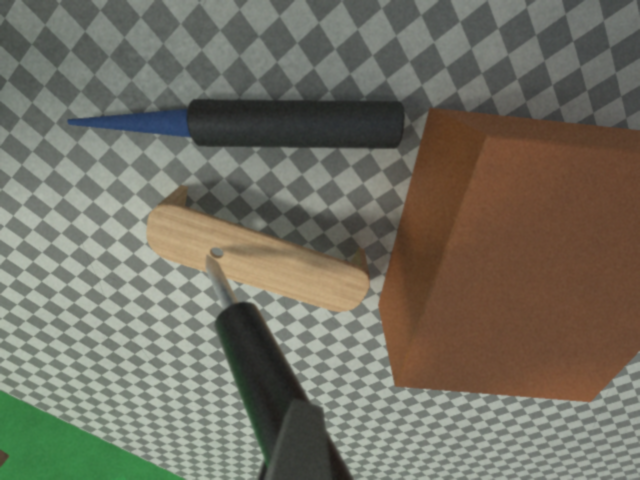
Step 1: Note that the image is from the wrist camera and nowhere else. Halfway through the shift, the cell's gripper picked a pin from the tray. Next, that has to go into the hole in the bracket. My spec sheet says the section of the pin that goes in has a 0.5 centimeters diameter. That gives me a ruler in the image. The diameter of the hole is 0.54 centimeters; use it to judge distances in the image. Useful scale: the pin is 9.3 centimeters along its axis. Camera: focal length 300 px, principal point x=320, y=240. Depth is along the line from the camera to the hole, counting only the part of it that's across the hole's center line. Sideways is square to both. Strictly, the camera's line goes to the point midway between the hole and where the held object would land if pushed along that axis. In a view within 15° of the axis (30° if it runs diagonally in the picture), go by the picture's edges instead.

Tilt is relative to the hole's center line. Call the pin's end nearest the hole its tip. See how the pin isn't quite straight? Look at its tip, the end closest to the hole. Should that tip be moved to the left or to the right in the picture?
Right

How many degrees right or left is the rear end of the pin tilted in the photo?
29° right.

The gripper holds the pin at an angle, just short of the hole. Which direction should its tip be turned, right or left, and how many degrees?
Right, 29 degrees

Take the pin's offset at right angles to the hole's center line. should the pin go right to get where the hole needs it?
yes

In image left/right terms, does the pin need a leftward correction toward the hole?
No

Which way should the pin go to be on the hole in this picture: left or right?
right
